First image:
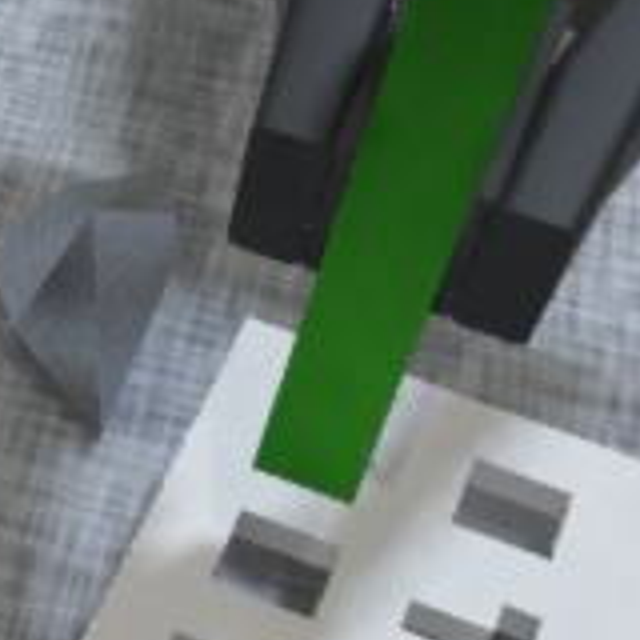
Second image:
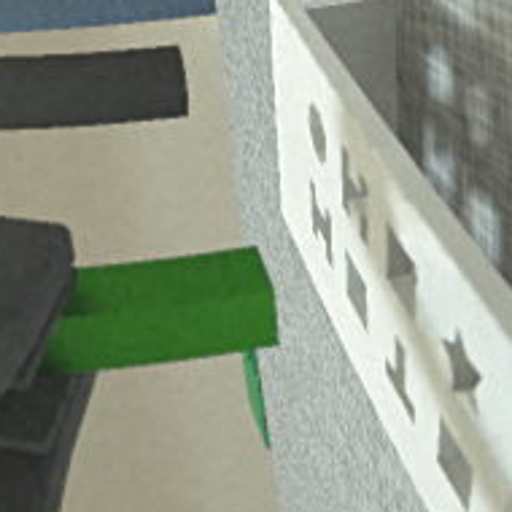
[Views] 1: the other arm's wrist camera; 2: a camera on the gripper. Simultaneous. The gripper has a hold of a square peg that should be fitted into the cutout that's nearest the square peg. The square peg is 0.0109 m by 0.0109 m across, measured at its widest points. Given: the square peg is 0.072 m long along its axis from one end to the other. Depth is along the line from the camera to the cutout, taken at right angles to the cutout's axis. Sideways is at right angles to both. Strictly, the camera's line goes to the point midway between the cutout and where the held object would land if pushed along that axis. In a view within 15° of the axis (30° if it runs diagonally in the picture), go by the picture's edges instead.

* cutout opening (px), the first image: (276, 563)
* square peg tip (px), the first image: (315, 453)
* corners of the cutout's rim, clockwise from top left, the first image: (241, 508), (342, 547), (312, 619), (208, 578)
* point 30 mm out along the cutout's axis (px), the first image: (347, 370)
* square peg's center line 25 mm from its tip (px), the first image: (380, 276)
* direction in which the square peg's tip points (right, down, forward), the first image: [-0.07, 0.67, 0.74]
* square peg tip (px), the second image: (268, 295)
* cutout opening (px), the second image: (401, 274)
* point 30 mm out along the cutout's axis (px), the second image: (192, 314)
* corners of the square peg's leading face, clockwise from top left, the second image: (256, 244), (275, 290), (279, 345), (261, 298)
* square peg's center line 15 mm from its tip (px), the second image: (161, 311)
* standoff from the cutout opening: 19.1 mm
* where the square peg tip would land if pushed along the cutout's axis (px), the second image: (397, 268)
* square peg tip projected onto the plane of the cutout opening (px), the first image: (272, 571)
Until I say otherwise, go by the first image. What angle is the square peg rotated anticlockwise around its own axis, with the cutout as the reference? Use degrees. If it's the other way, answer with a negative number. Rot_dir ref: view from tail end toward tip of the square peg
1
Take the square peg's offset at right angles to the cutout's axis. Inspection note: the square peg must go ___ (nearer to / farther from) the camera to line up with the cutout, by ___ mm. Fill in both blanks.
Farther from, 1.5 mm
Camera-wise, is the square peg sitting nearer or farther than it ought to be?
nearer
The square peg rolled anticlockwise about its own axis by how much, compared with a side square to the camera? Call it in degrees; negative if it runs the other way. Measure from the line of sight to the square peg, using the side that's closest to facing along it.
-2
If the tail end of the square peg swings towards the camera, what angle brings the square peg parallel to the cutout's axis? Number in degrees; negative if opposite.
0
